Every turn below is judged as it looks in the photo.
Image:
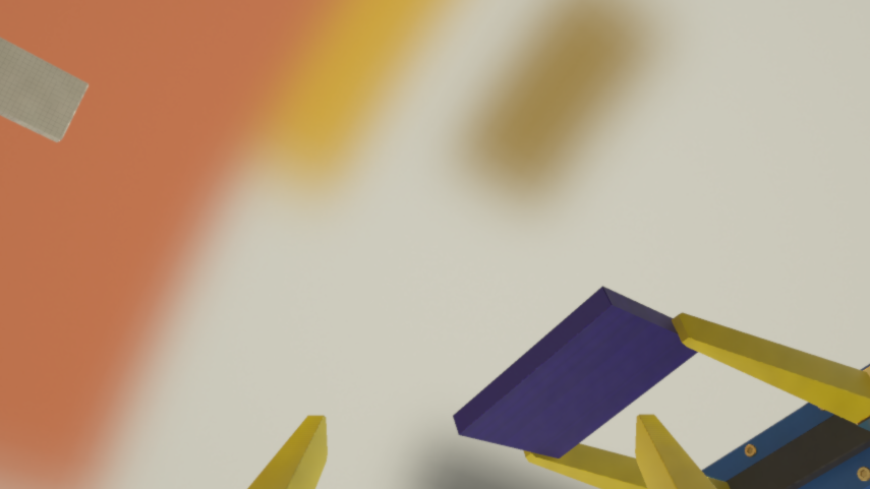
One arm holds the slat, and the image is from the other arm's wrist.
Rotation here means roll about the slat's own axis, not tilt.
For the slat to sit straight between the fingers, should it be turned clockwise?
yes

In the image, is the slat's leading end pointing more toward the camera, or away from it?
toward
